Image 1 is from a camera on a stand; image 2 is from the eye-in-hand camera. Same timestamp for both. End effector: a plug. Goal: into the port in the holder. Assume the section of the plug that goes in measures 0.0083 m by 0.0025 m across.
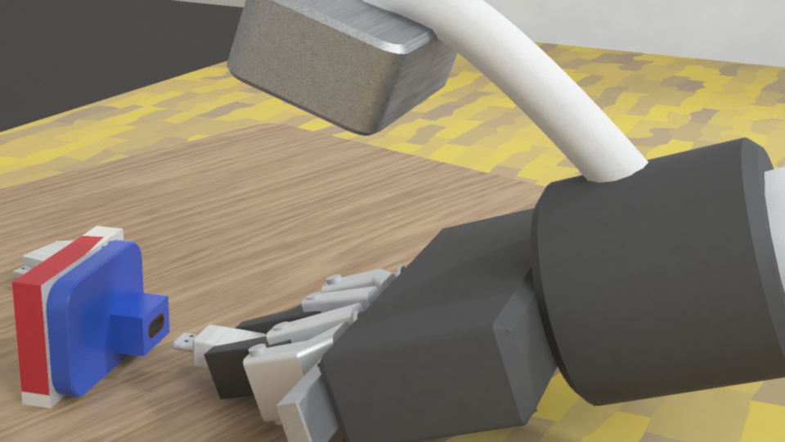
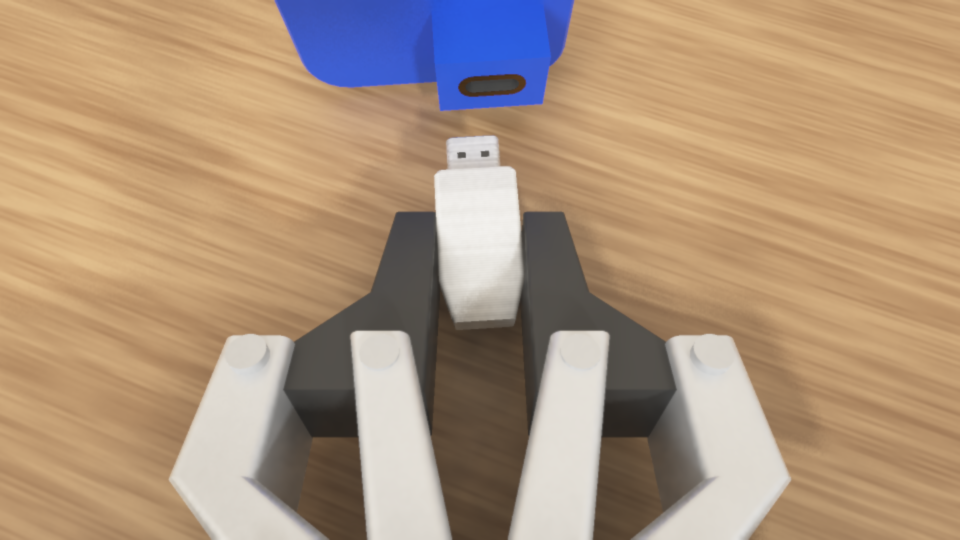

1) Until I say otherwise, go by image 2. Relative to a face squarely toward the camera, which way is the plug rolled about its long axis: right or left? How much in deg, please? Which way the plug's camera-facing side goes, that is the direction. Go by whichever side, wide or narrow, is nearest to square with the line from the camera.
1° right

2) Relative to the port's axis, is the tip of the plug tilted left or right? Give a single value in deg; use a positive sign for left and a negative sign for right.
-1

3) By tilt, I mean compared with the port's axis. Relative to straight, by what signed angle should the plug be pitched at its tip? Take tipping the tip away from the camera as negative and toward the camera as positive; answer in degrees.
-2°
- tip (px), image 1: (178, 340)
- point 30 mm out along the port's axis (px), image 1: (253, 337)
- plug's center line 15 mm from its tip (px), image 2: (478, 227)
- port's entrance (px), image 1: (156, 325)

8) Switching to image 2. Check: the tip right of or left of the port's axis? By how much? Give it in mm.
4.0 mm left
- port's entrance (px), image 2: (492, 85)
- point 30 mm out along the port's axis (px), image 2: (510, 260)

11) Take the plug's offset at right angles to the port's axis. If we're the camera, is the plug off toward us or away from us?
away from us

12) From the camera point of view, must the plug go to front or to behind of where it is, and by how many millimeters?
To front, 1.8 mm

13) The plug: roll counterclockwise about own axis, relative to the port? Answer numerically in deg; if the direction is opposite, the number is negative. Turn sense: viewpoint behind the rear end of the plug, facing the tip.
0
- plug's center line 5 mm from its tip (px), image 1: (194, 343)
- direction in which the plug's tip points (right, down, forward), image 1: [-0.96, -0.14, 0.23]
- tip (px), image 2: (472, 139)
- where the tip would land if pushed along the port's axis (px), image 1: (151, 337)
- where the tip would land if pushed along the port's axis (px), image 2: (468, 94)
